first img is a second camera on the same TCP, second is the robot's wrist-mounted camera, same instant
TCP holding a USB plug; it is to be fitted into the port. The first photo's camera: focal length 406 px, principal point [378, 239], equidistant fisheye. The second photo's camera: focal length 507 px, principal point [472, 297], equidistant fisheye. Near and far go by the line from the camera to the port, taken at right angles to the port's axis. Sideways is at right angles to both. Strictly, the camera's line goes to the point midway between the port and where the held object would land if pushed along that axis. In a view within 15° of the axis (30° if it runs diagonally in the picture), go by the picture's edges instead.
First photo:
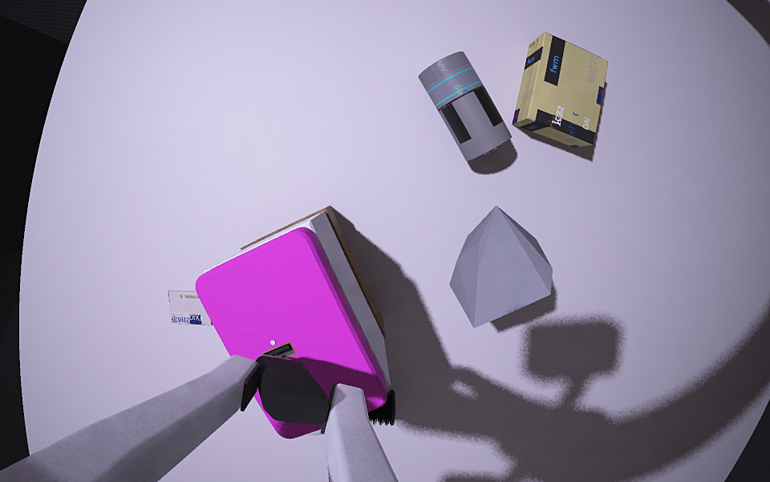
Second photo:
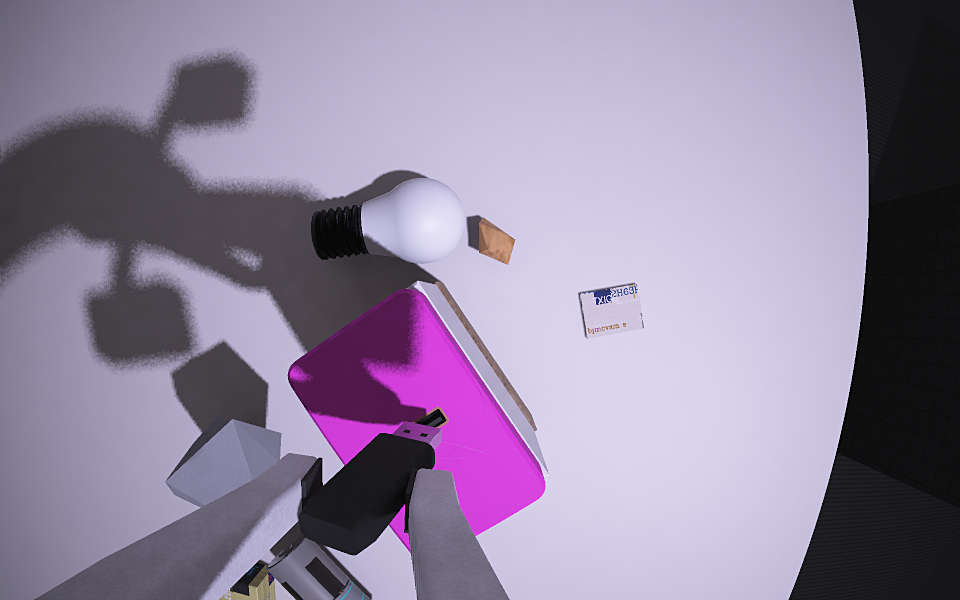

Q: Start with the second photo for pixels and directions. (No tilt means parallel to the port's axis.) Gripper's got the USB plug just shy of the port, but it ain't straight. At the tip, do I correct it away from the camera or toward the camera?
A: Away

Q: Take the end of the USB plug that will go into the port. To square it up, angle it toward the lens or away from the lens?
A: Away from the lens

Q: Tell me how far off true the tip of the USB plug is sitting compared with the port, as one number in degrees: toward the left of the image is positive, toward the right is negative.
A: -9.7°

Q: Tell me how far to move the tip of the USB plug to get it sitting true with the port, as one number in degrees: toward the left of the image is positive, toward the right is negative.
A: 9.7°

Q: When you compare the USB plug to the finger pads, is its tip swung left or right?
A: right

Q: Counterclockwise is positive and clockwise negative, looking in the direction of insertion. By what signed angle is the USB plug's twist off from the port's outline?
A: -38.2°

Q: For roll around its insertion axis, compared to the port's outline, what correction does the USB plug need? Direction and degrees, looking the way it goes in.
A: Counterclockwise 38.2°

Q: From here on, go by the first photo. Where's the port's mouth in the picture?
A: [279, 353]

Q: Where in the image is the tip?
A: [275, 361]

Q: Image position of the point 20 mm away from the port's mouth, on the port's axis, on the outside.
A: [268, 375]

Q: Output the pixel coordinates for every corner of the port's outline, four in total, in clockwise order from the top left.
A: [263, 353], [289, 342], [295, 353], [268, 363]

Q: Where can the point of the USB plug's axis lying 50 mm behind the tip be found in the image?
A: [298, 407]

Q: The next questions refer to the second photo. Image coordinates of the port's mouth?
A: [426, 424]

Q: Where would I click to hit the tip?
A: [423, 431]

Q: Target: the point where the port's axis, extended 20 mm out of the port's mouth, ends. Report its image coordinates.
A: [418, 442]

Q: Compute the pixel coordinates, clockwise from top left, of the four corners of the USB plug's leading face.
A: [404, 420], [442, 428], [442, 441], [405, 433]

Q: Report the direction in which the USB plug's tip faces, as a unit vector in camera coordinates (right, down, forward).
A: [0.32, -0.22, 0.92]

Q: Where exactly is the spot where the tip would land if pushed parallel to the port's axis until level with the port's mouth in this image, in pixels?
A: [426, 424]

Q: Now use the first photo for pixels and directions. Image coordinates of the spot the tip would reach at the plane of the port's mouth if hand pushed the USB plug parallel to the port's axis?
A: [279, 353]

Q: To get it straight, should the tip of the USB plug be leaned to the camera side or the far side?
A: Lean it 17.8° to the camera side.

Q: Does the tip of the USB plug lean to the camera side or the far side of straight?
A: It leans to the far side, by 17.8°.
